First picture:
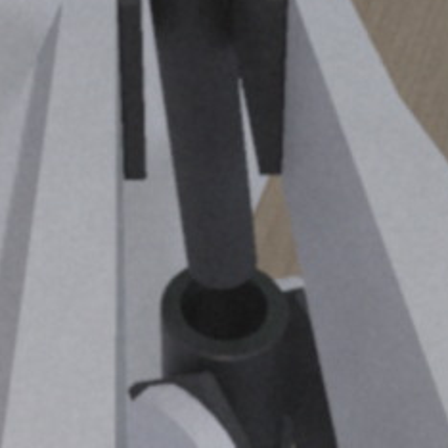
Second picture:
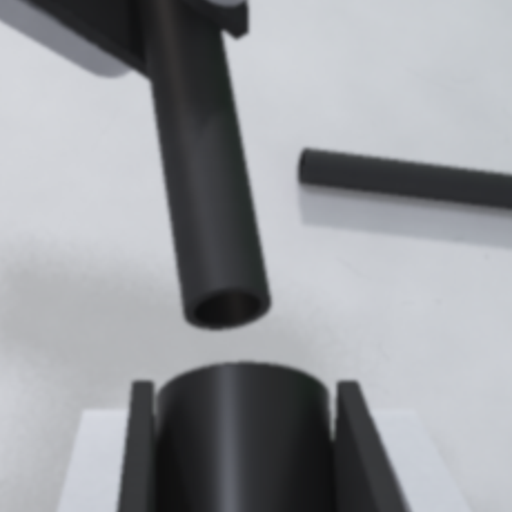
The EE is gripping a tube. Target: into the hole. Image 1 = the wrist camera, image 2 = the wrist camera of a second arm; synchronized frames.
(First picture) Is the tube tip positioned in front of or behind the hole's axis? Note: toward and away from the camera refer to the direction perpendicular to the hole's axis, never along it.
In front

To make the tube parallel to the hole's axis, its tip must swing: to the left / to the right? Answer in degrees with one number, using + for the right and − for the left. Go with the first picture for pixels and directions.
-5.4

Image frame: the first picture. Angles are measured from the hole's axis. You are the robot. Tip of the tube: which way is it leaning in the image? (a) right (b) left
a

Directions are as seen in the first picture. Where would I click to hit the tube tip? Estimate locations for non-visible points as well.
(221, 259)

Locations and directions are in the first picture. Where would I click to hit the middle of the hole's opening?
(223, 304)

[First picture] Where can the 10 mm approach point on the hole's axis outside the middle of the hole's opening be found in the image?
(224, 251)

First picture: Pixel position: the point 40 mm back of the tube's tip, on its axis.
(193, 28)

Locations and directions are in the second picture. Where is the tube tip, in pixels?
(227, 309)

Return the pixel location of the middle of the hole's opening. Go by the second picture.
(242, 396)

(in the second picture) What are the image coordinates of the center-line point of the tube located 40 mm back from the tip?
(182, 30)

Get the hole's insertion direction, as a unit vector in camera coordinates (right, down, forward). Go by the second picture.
[0.00, 0.91, -0.42]

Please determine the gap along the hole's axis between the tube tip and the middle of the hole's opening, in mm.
10.1 mm

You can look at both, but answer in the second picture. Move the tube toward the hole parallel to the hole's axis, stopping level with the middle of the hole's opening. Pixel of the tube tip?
(229, 393)

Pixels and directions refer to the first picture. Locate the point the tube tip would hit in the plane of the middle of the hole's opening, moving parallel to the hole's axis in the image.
(221, 313)

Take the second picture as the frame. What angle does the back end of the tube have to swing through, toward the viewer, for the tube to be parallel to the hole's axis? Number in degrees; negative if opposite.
0.5
